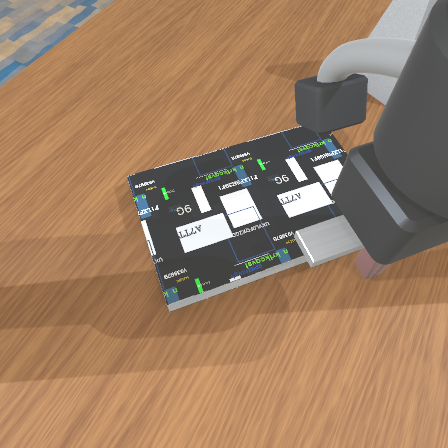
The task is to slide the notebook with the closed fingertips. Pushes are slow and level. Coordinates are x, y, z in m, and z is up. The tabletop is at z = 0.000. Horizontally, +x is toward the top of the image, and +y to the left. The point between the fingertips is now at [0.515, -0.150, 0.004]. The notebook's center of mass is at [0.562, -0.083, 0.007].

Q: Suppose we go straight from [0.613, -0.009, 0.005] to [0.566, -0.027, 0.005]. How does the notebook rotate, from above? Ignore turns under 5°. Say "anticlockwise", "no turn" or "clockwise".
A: anticlockwise
